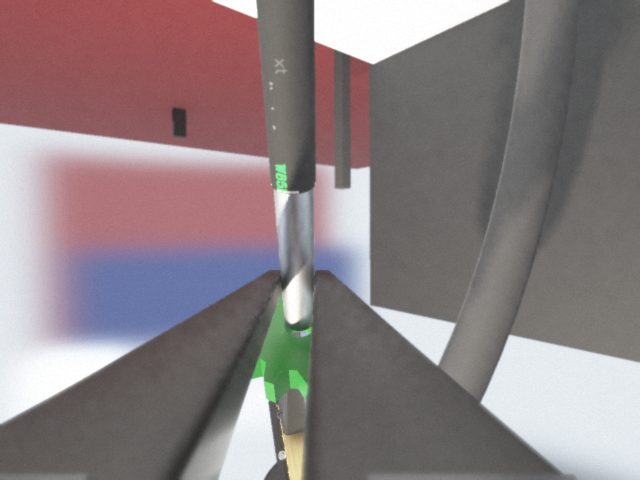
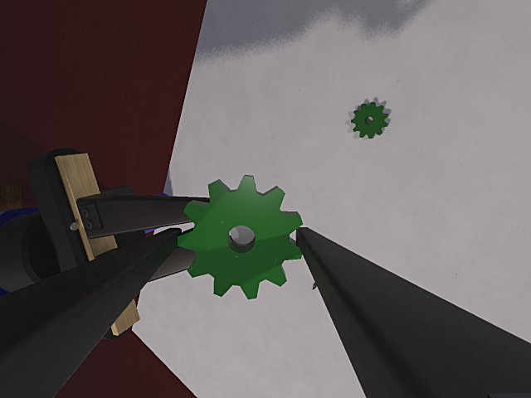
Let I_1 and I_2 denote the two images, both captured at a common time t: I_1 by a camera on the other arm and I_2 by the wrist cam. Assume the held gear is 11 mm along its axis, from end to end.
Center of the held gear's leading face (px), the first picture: (299, 324)
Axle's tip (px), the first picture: (299, 319)
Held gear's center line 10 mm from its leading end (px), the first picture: (300, 341)
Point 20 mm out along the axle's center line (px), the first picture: (301, 353)
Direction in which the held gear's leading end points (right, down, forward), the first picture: [0.00, -0.82, -0.58]
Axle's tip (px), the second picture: (242, 231)
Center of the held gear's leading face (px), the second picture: (242, 233)
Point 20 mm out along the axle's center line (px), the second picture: (240, 243)
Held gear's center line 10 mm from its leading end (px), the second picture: (241, 239)
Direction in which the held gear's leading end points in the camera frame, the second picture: [-0.02, -0.12, 0.99]
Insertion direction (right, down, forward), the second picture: [-0.03, -0.12, 0.99]
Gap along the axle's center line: 3.0 mm
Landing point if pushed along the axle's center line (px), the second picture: (242, 232)
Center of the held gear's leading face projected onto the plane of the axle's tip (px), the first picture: (299, 319)

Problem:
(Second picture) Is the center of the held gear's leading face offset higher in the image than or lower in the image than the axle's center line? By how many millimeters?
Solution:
0.0 mm

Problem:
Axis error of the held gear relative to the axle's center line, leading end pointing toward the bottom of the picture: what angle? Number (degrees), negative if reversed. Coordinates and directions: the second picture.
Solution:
0

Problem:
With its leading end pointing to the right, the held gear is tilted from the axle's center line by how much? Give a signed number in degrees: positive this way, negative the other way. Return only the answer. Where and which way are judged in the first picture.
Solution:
0
